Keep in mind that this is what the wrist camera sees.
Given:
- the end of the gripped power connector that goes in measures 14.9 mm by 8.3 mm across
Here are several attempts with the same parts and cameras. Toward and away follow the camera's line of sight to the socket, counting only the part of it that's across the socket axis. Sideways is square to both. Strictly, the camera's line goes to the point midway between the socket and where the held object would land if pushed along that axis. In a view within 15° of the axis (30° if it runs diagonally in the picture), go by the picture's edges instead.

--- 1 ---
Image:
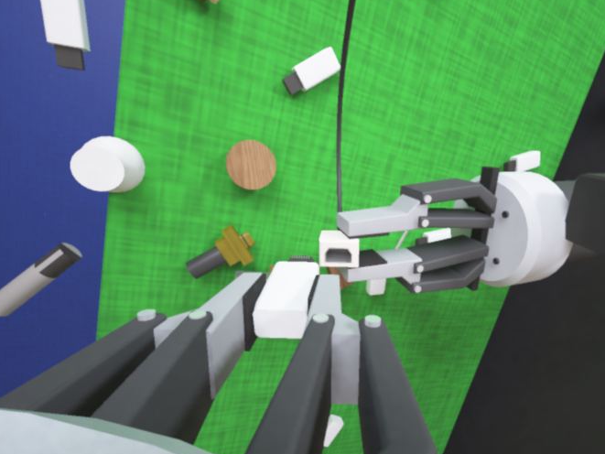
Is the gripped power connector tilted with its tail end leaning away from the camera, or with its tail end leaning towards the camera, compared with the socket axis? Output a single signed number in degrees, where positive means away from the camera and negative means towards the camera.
2

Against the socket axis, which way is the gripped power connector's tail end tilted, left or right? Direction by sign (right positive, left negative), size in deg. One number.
0
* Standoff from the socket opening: 10.6 mm

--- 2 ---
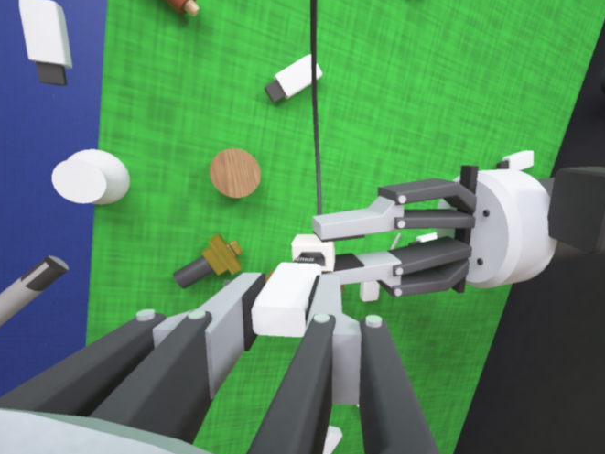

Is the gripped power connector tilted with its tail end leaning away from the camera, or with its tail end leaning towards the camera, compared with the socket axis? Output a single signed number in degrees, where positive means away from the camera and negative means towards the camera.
1

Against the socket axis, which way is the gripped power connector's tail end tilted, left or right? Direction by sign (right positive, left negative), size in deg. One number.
-2
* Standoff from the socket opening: 6.1 mm

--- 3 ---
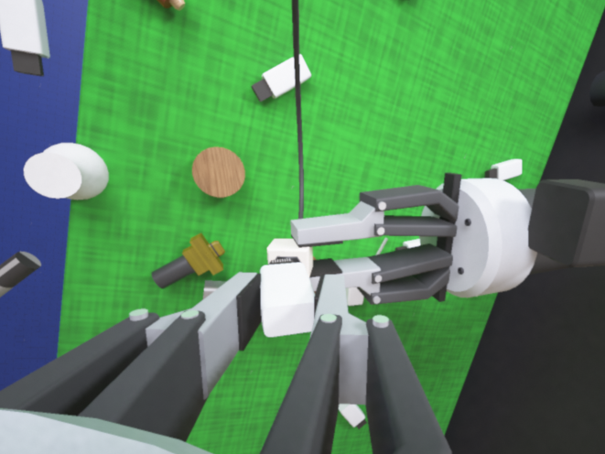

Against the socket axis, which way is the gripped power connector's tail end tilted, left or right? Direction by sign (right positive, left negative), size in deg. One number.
14
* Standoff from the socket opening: 2.2 mm

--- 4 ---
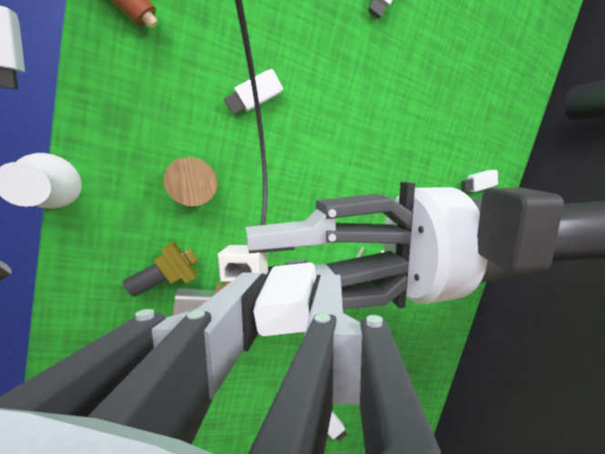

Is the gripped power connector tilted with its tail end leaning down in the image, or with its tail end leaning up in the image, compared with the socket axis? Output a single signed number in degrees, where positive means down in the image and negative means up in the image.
0

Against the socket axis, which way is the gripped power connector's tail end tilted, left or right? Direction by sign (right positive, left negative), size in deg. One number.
4
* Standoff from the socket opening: 3.1 mm

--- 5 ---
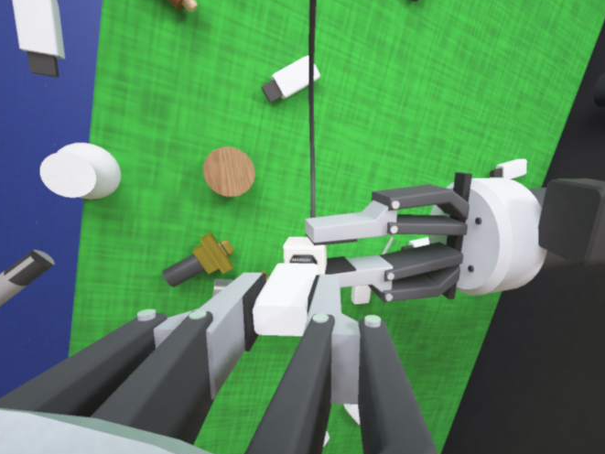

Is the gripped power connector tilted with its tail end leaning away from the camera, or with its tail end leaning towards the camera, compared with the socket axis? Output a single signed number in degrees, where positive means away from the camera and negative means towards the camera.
0

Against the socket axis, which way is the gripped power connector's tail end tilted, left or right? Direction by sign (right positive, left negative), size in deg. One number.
0
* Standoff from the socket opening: 4.5 mm

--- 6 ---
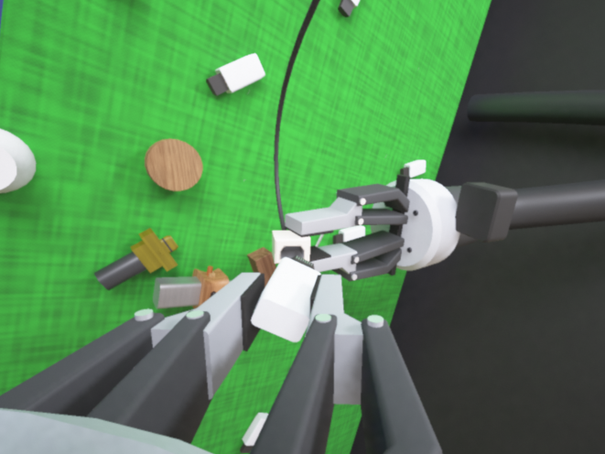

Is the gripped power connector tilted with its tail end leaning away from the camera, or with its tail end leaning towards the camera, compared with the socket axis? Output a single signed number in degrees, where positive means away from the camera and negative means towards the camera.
-9

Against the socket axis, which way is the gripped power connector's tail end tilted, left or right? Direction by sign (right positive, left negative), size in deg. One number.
-17
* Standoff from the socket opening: 32.2 mm

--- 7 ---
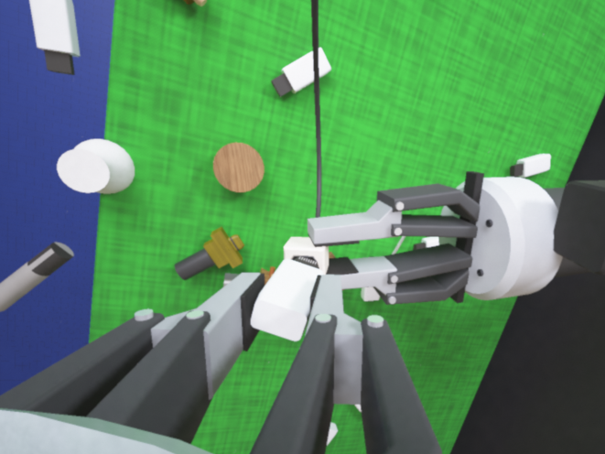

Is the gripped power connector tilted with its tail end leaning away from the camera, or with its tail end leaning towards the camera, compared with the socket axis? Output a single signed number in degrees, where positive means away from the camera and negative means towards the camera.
-1
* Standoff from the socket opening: 2.2 mm

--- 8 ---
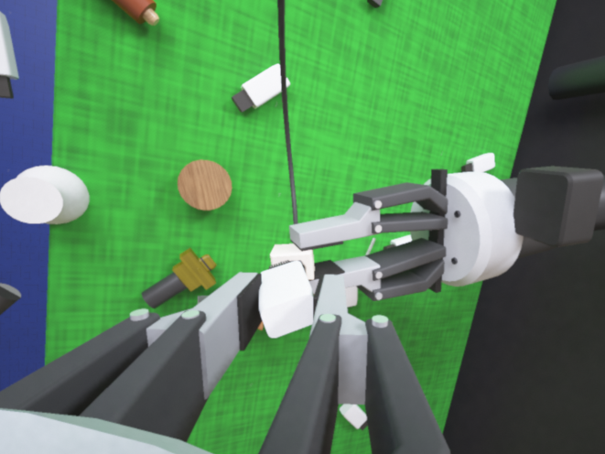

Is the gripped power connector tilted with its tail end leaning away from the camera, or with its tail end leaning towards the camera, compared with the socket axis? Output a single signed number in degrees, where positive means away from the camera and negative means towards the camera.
-6

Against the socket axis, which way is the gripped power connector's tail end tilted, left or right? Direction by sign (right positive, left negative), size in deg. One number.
10
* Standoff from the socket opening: 3.2 mm
